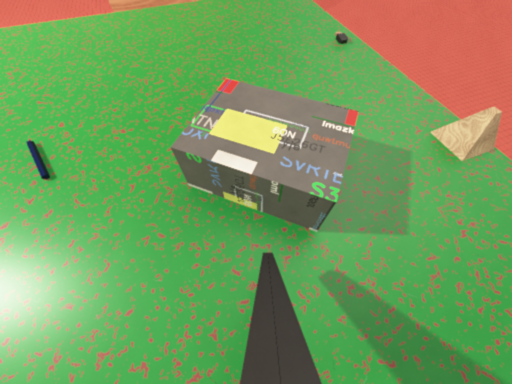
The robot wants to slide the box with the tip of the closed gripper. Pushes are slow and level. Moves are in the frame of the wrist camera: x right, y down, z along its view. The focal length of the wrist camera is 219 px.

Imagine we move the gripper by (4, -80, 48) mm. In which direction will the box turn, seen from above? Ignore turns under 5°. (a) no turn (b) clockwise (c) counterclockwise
a

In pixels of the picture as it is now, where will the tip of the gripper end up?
(268, 166)

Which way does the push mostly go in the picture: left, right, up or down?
up

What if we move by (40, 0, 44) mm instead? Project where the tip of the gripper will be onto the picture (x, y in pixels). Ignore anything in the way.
(304, 244)

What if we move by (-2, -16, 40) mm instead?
(263, 228)

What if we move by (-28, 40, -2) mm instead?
(232, 308)
